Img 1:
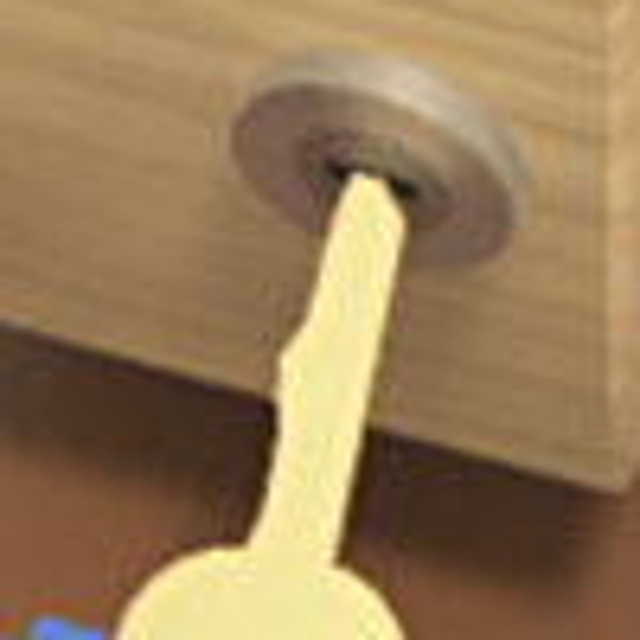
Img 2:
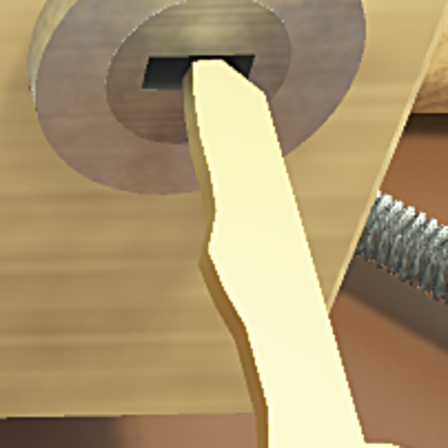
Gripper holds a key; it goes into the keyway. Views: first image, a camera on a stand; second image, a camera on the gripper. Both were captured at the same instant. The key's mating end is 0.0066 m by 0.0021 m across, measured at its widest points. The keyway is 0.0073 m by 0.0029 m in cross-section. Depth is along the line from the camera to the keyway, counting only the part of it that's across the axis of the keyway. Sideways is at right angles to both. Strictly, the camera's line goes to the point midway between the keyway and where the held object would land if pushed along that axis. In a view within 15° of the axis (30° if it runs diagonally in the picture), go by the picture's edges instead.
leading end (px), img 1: (368, 181)
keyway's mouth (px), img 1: (371, 180)
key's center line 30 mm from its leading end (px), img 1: (283, 576)
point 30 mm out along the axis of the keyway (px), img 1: (227, 512)
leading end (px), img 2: (201, 69)
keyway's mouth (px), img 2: (197, 72)
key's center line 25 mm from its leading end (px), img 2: (291, 400)
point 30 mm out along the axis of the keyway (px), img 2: (304, 391)
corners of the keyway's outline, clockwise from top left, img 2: (148, 56), (255, 53), (245, 87), (140, 90)
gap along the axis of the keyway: 0.6 mm
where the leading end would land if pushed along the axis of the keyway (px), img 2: (199, 64)
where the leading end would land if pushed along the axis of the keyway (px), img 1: (371, 175)
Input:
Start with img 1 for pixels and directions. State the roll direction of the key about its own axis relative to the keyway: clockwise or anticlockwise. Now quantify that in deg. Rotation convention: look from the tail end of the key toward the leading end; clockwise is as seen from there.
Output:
clockwise, 1.7°
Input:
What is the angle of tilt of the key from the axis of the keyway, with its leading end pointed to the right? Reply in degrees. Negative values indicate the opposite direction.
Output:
-10.9
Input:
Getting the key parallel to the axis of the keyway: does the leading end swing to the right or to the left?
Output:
right
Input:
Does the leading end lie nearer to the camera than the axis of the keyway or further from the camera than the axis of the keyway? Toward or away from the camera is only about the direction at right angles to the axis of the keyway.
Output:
nearer
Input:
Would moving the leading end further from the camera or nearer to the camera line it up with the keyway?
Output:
further
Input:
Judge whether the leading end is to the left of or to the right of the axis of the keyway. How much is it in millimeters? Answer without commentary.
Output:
left, 0.2 mm
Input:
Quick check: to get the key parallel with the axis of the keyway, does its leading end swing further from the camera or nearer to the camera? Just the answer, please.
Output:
further
